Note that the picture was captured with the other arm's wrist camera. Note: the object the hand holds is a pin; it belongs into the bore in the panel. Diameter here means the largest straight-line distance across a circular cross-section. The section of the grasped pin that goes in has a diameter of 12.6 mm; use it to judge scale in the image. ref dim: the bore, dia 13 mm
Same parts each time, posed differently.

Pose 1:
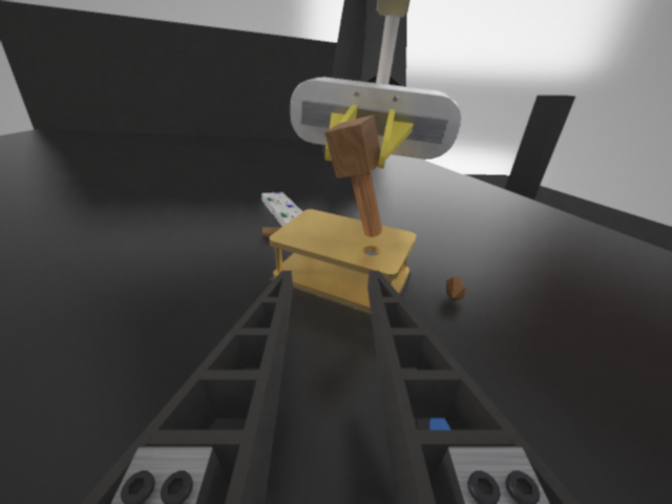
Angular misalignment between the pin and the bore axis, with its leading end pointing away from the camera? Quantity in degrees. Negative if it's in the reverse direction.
-1
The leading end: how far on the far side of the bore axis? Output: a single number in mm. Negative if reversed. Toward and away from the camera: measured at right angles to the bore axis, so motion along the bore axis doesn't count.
+4.9
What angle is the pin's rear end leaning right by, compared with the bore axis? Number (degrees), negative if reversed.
-17
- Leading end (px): [373, 233]
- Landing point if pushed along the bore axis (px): [372, 247]
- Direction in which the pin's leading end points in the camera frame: [0.26, 0.83, 0.50]
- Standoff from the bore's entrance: 10.9 mm

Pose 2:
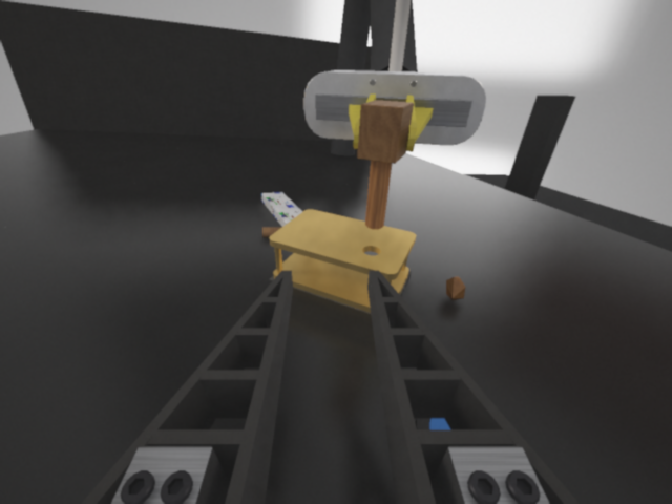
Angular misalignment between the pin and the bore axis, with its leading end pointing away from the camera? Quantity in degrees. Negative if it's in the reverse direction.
0
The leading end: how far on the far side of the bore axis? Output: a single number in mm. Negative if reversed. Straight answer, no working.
0.0
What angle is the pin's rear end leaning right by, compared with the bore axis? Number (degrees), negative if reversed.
0
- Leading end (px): [374, 226]
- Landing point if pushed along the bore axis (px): [371, 250]
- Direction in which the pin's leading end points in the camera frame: [-0.02, 0.82, 0.57]
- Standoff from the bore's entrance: 19.4 mm

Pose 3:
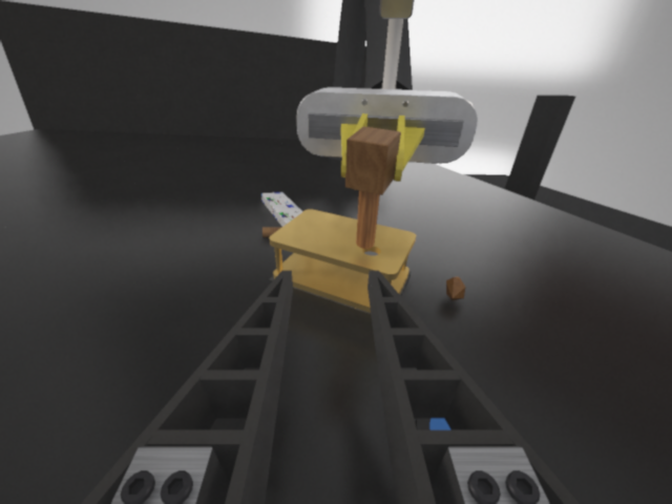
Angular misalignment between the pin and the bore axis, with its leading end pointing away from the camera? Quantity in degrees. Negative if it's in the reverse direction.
+7
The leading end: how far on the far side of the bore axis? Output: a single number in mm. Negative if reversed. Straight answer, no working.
-3.0
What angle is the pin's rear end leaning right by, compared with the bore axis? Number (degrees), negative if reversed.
0
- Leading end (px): [365, 244]
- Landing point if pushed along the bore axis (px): [364, 252]
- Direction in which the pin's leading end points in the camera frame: [0.01, 0.75, 0.66]
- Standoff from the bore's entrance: 6.4 mm
